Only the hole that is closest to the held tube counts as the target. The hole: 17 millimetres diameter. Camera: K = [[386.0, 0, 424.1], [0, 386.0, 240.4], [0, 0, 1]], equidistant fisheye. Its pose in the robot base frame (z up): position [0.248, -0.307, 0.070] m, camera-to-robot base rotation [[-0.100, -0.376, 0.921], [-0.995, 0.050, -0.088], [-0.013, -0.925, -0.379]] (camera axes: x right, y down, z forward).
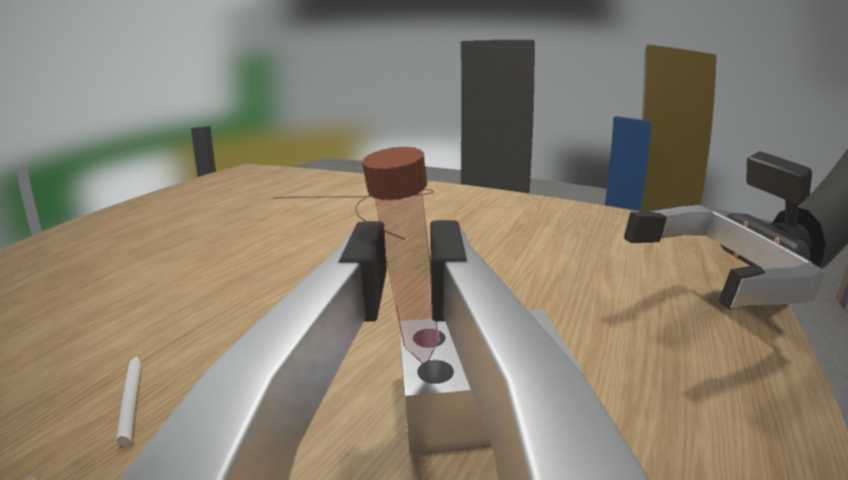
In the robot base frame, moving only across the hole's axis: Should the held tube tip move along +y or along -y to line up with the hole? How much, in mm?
-y, 5.2 mm
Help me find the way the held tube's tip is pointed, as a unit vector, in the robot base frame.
[0.16, -0.11, -0.98]
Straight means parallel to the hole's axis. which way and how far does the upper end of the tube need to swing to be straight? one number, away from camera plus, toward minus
+10°
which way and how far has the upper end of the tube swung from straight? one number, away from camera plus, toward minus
-10°
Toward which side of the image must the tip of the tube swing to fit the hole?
Left
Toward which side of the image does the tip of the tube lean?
Right
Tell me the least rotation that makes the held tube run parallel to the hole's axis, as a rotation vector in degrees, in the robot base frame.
[6, 9, 0]
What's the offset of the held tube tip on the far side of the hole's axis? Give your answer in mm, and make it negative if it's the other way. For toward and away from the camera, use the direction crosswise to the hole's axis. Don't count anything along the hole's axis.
-2.7
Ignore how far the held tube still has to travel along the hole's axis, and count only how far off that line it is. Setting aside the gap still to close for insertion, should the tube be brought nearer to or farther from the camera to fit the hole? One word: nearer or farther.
farther
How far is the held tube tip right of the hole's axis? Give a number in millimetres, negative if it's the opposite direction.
-4.9
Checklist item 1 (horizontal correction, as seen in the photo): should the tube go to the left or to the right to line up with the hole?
Right
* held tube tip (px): (424, 360)
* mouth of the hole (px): (435, 371)
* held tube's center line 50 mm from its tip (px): (409, 269)
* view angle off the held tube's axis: 40°
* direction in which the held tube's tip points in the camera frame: [0.10, 0.84, 0.53]
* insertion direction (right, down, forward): [0.01, 0.93, 0.38]
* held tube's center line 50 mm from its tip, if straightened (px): (422, 256)
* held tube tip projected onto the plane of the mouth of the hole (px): (424, 375)
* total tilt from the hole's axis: 11°
